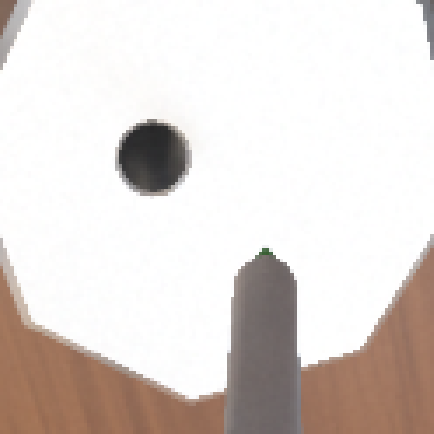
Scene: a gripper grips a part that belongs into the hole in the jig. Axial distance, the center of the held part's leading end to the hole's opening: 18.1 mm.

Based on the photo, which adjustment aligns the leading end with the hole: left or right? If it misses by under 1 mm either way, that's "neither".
Left
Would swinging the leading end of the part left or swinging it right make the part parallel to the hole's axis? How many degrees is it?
Left, 7 degrees
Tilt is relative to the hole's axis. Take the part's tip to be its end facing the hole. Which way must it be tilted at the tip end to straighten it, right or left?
left
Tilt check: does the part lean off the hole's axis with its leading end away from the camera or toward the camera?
Away
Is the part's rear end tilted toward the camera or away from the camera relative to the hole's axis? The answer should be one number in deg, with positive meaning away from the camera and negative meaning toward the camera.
-3
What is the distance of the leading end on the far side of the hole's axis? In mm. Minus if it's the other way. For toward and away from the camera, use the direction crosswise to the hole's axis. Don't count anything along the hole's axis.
11.4
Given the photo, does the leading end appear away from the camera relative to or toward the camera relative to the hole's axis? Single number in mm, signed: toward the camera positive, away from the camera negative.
-11.4
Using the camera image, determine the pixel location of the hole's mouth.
x=153, y=159
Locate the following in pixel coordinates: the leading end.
x=266, y=248
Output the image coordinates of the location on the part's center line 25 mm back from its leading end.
x=264, y=312
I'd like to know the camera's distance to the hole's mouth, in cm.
26.5 cm
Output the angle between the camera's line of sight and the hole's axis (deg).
17 degrees
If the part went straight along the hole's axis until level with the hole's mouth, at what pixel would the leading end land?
x=251, y=207
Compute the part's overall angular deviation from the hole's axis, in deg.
7 degrees
